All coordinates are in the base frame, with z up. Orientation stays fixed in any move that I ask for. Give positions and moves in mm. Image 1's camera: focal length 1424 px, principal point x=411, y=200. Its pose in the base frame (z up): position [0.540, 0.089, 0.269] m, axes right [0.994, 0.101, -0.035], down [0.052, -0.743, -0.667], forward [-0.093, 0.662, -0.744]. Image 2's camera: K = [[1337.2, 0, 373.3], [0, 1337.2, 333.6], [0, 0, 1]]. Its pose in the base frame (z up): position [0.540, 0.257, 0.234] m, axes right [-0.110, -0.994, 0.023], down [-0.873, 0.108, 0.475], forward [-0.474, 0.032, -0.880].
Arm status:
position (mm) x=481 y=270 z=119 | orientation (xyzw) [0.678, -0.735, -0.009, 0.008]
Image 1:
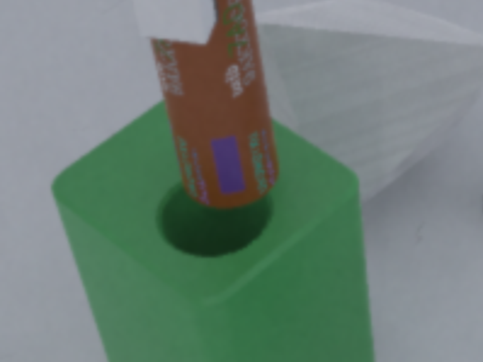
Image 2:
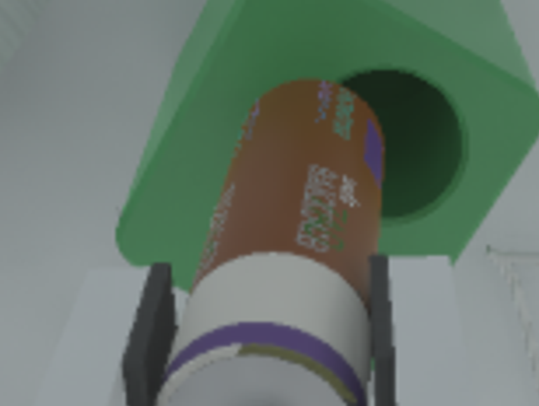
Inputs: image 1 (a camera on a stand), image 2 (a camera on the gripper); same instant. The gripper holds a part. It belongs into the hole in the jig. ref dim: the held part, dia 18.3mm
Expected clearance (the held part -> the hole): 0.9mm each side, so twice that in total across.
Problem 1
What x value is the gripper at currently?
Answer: 481

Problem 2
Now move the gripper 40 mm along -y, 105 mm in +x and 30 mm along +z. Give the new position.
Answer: x=586 y=230 z=149
